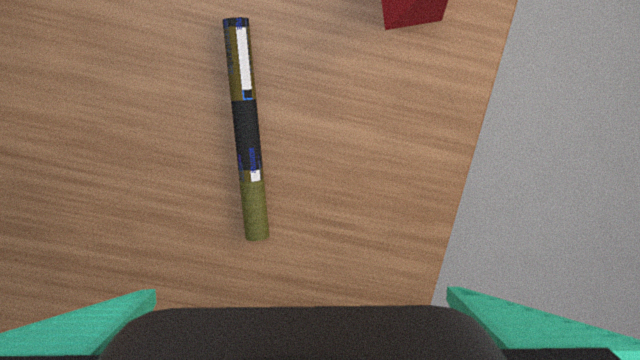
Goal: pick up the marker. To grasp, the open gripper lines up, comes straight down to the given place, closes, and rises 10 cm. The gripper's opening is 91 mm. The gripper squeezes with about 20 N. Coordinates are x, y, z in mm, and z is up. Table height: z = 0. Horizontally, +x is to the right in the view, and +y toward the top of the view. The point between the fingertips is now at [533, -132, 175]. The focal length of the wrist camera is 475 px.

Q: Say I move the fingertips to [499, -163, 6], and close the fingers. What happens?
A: It's held firmly, and lifts cleanly.

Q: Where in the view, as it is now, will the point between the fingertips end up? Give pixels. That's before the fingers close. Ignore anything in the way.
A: [251, 225]
